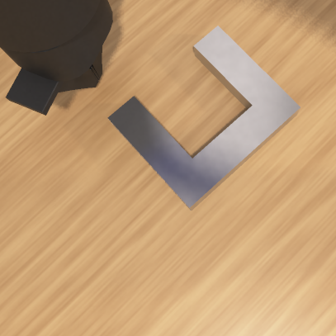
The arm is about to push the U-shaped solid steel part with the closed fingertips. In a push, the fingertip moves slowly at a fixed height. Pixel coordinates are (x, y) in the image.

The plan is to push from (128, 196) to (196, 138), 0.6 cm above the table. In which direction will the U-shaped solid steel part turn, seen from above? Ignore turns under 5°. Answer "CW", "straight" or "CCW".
straight
